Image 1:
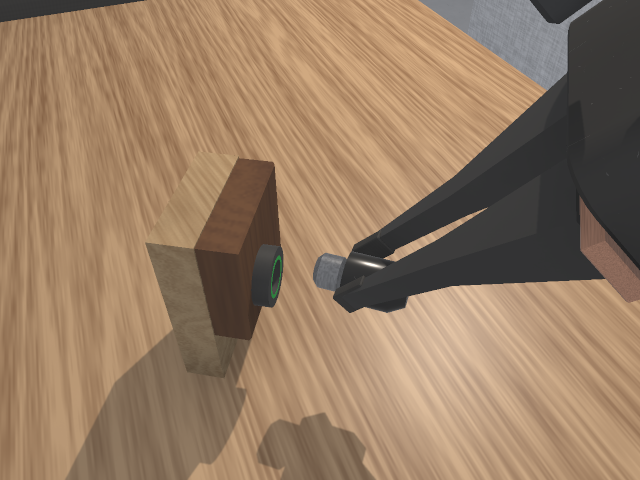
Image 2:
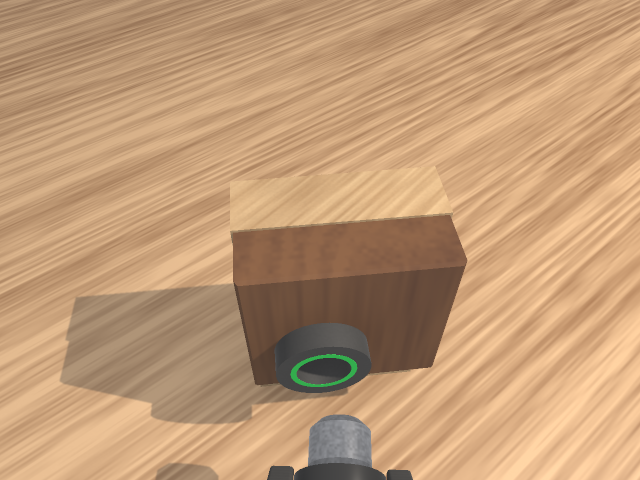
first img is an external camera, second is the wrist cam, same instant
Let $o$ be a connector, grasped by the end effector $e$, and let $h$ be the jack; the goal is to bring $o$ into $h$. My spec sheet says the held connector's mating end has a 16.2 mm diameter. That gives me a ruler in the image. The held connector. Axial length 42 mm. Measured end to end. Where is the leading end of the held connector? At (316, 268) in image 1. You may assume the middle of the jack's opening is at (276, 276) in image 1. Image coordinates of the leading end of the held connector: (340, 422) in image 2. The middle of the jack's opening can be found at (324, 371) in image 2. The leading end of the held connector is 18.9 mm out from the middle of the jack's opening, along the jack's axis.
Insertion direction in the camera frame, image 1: [-0.98, -0.12, 0.14]
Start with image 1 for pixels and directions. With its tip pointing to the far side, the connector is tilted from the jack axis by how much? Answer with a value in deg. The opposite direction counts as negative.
5.2
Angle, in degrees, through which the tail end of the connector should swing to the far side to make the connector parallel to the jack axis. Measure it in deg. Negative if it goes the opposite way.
5.2
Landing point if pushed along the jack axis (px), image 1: (276, 263)
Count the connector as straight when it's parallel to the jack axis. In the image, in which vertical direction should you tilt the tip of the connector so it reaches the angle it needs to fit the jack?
Down
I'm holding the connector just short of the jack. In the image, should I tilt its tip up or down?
Down
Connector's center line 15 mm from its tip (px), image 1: (348, 276)
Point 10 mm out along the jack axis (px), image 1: (297, 279)
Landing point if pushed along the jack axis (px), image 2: (331, 359)
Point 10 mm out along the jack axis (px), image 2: (328, 403)
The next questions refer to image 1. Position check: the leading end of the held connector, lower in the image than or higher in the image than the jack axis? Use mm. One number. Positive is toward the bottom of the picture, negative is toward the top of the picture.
-6
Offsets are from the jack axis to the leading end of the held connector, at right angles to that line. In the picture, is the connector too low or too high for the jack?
It's too high in the picture.
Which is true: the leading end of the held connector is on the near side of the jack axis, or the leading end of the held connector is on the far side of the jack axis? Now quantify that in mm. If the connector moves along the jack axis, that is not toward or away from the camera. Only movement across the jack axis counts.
Near side, 4 mm
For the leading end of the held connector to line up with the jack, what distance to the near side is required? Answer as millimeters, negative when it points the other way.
-4
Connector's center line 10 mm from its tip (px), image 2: (339, 461)
